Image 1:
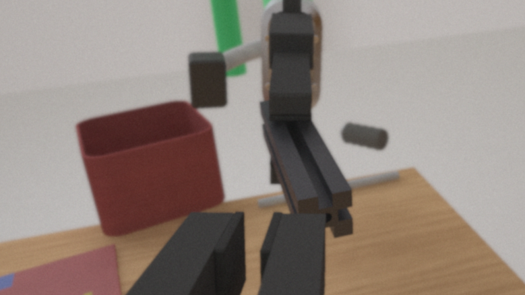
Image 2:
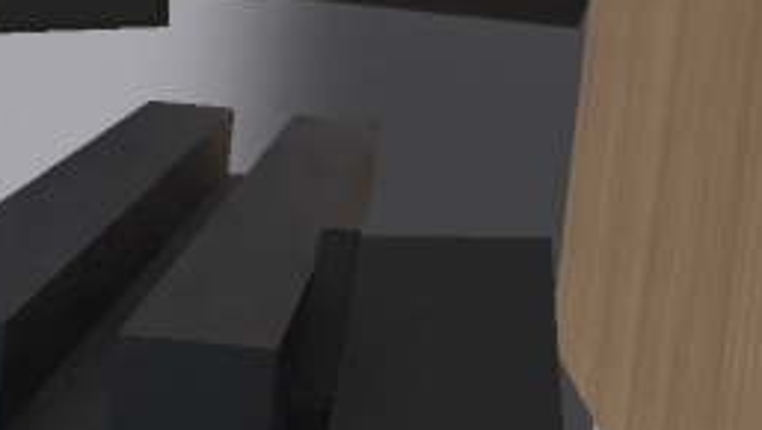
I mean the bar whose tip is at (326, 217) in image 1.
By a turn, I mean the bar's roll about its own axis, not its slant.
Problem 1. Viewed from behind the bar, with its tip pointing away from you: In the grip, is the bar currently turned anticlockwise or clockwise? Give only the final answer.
Clockwise
